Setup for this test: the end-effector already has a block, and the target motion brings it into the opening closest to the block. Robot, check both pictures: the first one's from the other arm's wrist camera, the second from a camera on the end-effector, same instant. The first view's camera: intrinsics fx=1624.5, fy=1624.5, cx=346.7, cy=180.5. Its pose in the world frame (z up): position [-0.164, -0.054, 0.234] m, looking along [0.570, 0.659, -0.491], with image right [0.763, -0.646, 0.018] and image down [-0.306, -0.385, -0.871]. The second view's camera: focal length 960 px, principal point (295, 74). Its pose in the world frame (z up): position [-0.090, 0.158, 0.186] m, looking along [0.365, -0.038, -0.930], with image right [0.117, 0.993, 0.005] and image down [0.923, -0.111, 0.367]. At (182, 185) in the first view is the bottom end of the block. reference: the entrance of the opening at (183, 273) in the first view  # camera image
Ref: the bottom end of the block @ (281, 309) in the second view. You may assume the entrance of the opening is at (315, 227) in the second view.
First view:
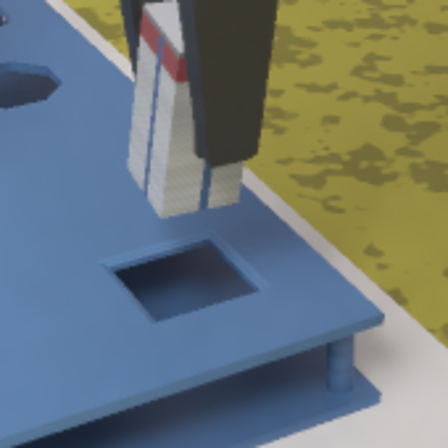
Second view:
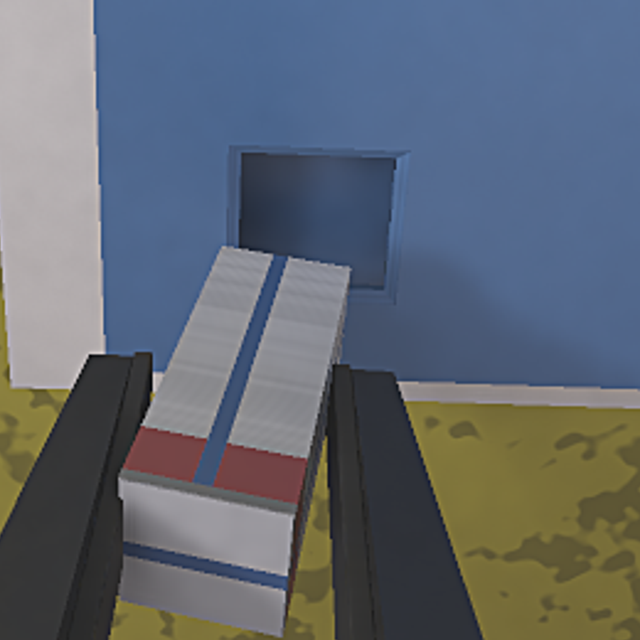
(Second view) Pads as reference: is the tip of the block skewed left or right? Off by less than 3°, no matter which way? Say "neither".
right
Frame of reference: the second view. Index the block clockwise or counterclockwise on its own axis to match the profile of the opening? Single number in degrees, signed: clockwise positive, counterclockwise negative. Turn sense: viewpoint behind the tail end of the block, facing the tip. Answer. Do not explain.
-2
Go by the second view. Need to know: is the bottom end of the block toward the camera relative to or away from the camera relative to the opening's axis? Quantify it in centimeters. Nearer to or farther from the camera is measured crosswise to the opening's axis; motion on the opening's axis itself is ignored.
toward, 0.19 cm
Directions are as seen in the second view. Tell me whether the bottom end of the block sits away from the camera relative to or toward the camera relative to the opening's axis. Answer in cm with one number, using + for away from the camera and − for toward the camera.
-0.19
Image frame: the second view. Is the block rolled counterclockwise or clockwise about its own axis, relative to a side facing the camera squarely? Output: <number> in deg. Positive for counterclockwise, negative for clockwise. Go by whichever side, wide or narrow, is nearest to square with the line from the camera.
10
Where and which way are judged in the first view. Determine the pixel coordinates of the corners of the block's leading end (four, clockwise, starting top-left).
(127, 168), (203, 153), (238, 202), (160, 218)
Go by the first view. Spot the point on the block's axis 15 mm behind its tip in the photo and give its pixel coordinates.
(191, 115)
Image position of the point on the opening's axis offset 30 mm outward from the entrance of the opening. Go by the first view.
(178, 127)
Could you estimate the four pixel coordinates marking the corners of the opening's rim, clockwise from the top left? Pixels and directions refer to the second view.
(240, 156), (397, 162), (385, 295), (236, 289)
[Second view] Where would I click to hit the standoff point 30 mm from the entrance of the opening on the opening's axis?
(322, 373)
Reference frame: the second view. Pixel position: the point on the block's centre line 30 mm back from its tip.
(213, 525)
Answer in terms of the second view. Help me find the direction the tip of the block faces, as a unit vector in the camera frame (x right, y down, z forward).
[0.18, -0.40, 0.90]
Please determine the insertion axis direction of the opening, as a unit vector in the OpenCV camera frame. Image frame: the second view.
[-0.01, -0.37, 0.93]
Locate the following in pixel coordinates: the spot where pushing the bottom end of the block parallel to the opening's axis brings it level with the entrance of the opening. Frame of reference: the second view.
(282, 215)
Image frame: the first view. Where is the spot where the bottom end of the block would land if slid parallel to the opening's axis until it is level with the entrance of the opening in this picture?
(186, 287)
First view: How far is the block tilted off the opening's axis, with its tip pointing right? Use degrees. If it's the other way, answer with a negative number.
-7
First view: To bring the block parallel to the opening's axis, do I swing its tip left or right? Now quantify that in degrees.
right, 7°
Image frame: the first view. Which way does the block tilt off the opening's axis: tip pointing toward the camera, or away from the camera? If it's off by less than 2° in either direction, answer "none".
away
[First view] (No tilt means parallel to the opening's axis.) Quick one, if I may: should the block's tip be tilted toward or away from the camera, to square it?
Toward
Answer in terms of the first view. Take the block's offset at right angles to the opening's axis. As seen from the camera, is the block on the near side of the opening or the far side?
near
